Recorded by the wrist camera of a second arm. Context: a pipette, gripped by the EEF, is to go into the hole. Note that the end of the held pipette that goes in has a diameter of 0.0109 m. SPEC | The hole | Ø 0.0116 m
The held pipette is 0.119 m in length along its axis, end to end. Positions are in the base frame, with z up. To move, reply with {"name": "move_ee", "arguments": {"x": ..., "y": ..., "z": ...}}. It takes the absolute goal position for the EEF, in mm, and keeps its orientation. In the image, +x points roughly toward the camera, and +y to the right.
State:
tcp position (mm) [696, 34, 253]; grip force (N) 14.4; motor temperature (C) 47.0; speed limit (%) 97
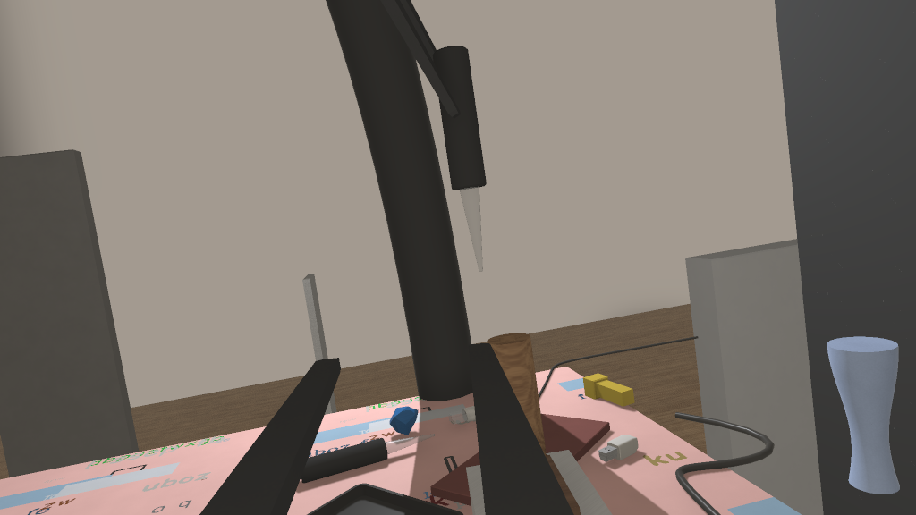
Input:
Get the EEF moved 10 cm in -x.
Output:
{"name": "move_ee", "arguments": {"x": 596, "y": 34, "z": 253}}
